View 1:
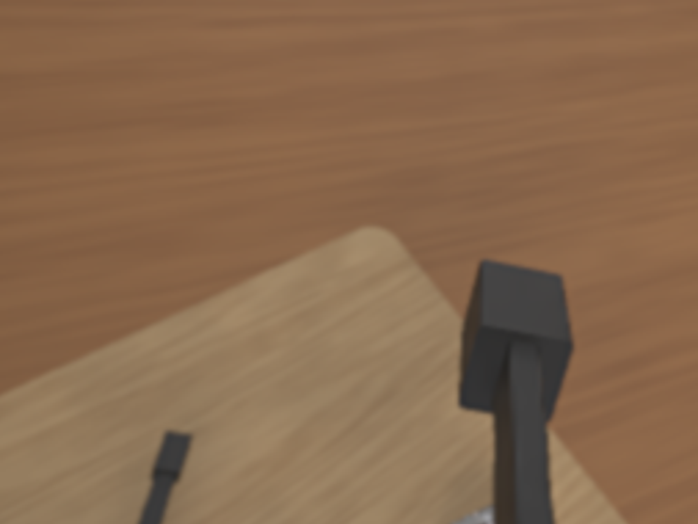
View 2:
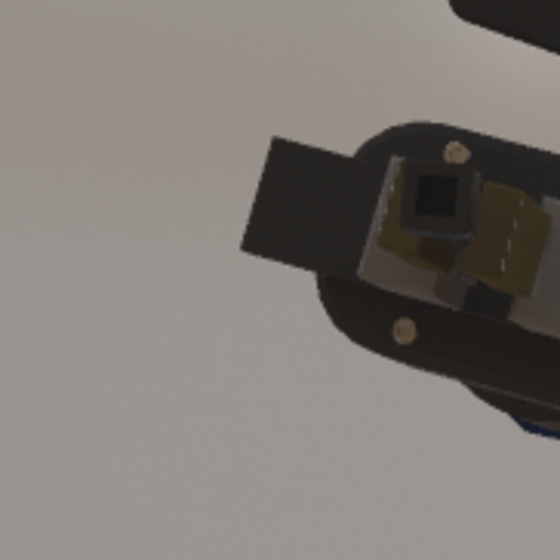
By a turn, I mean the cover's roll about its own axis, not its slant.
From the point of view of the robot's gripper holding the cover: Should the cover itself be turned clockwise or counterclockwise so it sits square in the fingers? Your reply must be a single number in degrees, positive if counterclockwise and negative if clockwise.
11

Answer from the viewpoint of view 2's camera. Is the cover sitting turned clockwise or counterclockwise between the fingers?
counterclockwise

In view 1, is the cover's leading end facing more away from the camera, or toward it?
away

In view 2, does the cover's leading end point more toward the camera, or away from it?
toward
